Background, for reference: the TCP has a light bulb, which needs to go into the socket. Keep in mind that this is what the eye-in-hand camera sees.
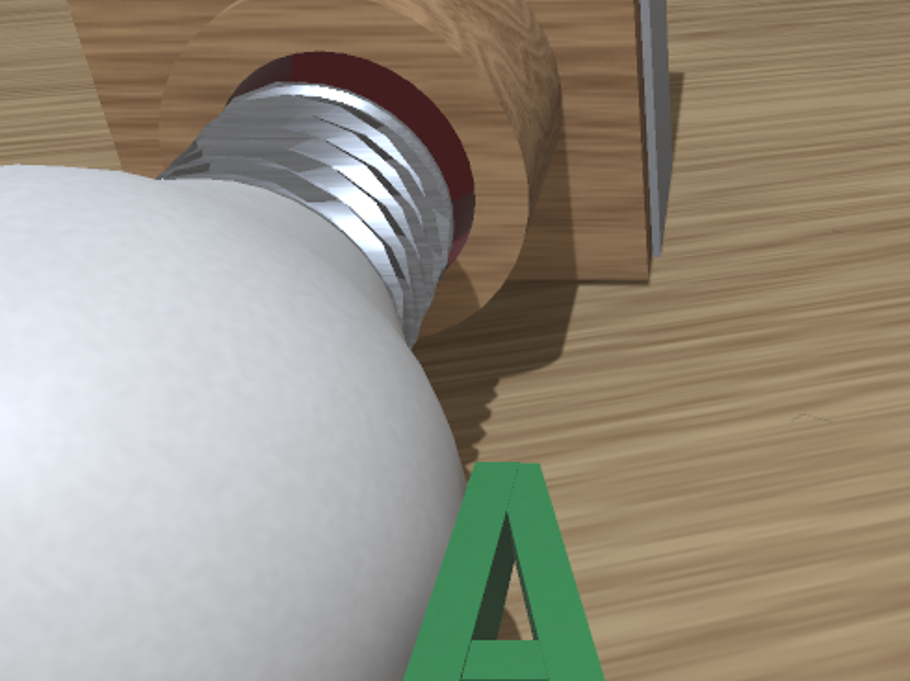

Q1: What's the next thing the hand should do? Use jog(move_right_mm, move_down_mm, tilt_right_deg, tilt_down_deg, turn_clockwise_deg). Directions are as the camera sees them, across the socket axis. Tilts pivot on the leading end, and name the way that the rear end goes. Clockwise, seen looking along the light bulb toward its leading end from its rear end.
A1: jog(0.1, -0.1, 0, 0, 0)
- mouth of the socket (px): [347, 182]
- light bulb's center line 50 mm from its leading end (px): [130, 496]
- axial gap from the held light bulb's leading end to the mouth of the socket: 5.6 mm
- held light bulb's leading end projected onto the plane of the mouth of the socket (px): [346, 183]
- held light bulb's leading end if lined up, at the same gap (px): [332, 203]
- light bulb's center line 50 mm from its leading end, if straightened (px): [131, 496]
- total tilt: 0°
